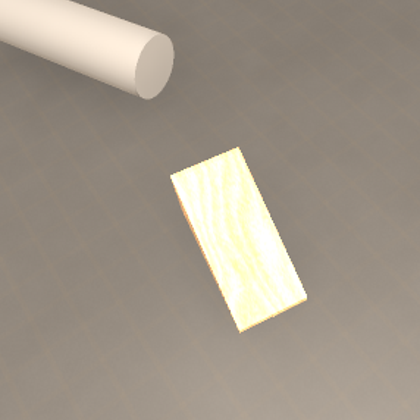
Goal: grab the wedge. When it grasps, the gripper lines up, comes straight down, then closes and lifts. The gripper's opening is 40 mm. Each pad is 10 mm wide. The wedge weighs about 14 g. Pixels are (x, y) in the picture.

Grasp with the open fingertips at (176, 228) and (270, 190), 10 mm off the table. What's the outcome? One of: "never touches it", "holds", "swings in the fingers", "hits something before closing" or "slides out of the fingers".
holds
